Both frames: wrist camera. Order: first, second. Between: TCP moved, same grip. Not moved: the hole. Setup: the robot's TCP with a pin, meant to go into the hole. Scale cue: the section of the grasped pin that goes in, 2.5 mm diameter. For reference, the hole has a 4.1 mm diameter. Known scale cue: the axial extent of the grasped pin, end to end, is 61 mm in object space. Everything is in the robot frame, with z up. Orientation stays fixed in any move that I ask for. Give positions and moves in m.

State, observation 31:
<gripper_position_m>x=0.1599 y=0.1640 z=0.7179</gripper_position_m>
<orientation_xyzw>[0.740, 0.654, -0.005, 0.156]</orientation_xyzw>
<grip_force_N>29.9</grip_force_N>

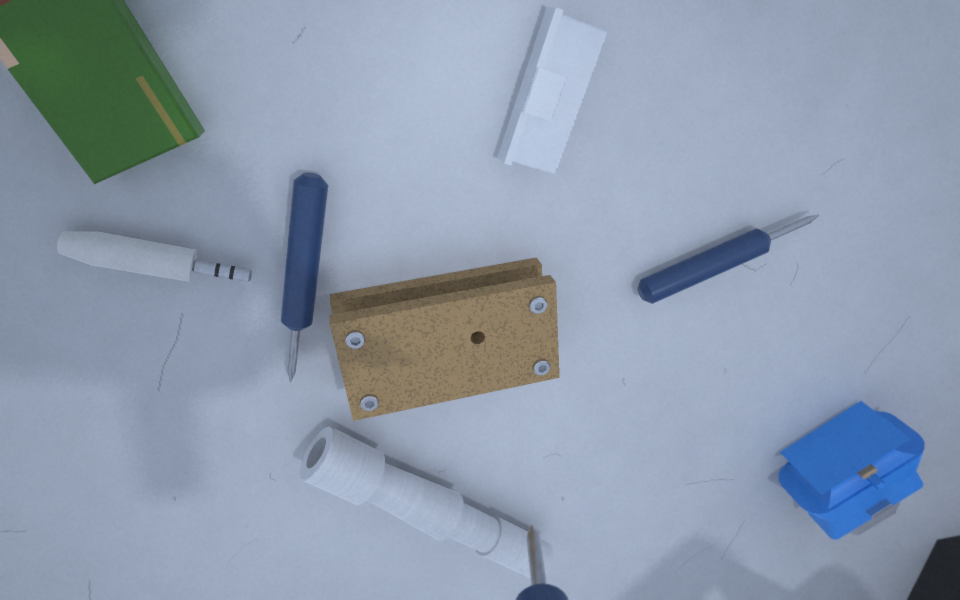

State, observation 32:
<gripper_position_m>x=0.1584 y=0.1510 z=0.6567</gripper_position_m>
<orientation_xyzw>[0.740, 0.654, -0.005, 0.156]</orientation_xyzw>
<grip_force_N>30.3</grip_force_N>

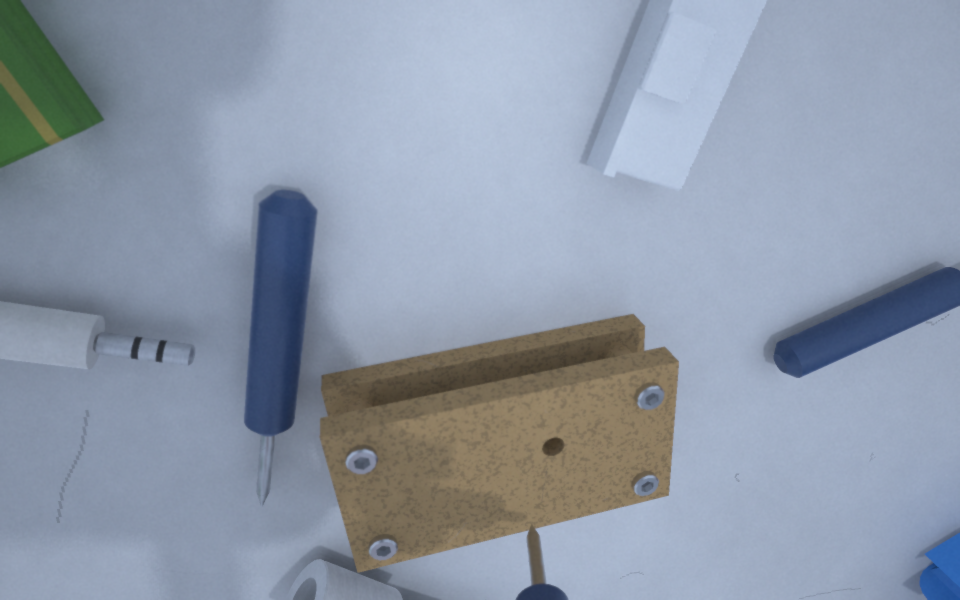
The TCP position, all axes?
x=0.1584 y=0.1510 z=0.6567
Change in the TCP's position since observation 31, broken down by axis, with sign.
x=-0.0015 y=-0.0130 z=-0.0612
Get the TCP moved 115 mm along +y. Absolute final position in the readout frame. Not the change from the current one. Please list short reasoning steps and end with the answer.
Now at x=0.1584 y=0.1510 z=0.6567
Move by x=0.0000 y=0.1150 z=0.0000
x: 0.1584 + 0.0000 = 0.1584
y: 0.1510 + 0.1150 = 0.2660
z: 0.6567 + 0.0000 = 0.6567
So: x=0.1584 y=0.2660 z=0.6567
